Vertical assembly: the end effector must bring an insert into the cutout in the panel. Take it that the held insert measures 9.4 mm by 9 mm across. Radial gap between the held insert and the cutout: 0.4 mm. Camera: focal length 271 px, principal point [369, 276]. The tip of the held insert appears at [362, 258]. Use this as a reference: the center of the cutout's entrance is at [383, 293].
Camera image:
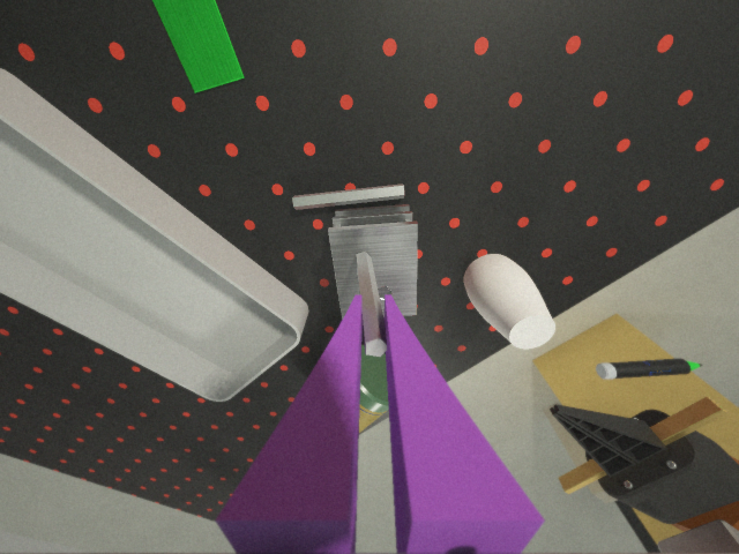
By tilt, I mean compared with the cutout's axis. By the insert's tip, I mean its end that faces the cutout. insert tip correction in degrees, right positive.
5

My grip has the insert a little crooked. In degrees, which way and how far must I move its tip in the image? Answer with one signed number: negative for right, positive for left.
-5°

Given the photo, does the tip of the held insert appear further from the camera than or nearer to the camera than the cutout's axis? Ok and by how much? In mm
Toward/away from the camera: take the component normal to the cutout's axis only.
nearer, 27.0 mm

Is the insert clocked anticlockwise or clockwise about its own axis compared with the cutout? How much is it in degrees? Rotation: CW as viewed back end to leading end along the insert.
clockwise, 4°

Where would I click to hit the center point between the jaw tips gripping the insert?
[373, 309]

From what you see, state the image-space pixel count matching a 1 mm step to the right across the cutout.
1.5

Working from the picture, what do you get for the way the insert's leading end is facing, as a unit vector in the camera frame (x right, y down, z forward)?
[-0.09, -0.50, 0.86]

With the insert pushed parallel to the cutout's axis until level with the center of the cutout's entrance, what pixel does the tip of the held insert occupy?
[363, 256]
